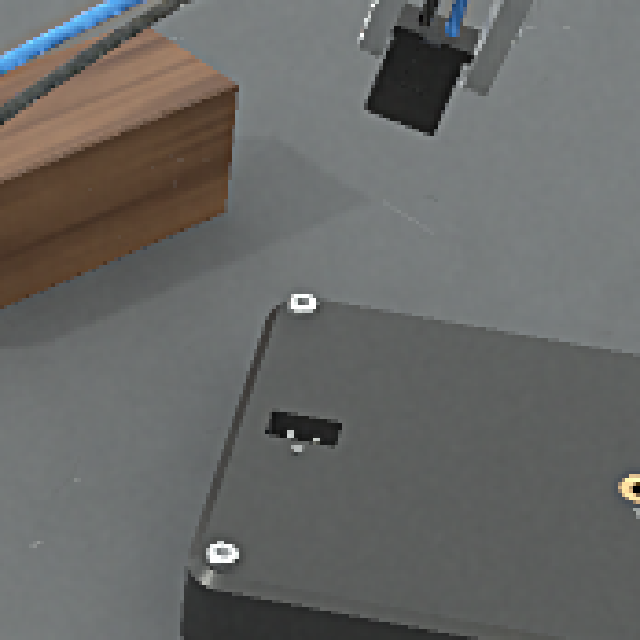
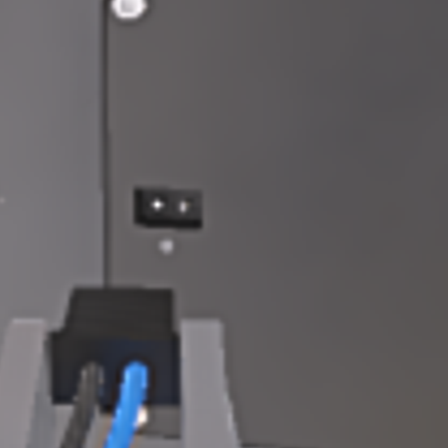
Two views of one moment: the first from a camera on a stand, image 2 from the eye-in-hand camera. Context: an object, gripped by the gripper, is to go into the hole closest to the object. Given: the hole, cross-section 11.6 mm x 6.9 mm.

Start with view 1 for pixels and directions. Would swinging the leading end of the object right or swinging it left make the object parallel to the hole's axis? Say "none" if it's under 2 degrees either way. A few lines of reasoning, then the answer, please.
Leading end at (401, 113)
10 mm back along its center line: (423, 60)
If it were straight, that would be at (409, 56)
The difference has a component of 14.9 px right
At about 6.68 px/mm, that's 14.9 / 6.68 = 2.2 mm
Its rear end leans asin(2.2 / 10) = 13° that way, so its leading end points left
Answer: right
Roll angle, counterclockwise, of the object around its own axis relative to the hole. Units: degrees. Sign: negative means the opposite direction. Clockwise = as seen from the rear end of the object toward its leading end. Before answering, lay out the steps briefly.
Across its leading end, its midline runs from (366, 99) to (436, 127)
Matched to the hole, that would run from (366, 100) to (437, 126)
So it's rolled about 1° clockwise
Answer: -1
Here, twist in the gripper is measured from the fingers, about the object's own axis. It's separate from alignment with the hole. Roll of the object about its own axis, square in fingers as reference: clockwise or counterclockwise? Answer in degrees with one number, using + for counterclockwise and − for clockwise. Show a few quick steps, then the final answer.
Across its leading end, its midline runs from (366, 99) to (436, 127)
Square in the fingers, that would run from (366, 100) to (437, 126)
So it's rolled about 1° clockwise
Answer: -1
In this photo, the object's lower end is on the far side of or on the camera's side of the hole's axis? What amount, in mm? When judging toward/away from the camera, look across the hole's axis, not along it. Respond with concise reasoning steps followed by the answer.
View 1: leading end at (401, 113), hole at (303, 428)
View 2: leading end at (122, 314), hole at (167, 208)
Let g be the gap along the axis, d the offset away from view 1's camera, and s the offset to the right in view 1
s ≈ 8.9 mm
In view 1 it looks 49.2 mm out along the axis: 0.81 g + 0.58 d = 49.2
In view 2 it looks 12.1 mm out along the axis: 0.34 g - 0.66 d - 0.67 s = 12.1
Solving: g = 58.7 mm, d = 2.9 mm
Answer: far side, 2.9 mm
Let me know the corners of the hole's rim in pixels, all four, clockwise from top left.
(272, 410), (343, 422), (336, 447), (264, 434)
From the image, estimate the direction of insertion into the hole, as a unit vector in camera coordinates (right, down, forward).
[-0.06, 0.78, 0.62]
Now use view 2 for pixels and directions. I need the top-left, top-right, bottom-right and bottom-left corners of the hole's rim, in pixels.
(133, 186), (202, 190), (202, 231), (133, 226)
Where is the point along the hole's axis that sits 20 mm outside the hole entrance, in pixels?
(136, 243)
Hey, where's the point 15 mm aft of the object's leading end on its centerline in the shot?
(115, 368)
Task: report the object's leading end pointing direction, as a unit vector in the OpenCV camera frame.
[0.02, -0.40, 0.92]
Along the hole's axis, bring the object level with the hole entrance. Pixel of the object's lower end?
(219, 190)
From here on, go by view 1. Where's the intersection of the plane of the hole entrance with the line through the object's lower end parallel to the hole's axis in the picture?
(360, 425)
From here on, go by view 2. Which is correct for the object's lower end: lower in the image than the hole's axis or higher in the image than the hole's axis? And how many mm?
higher, 3.7 mm
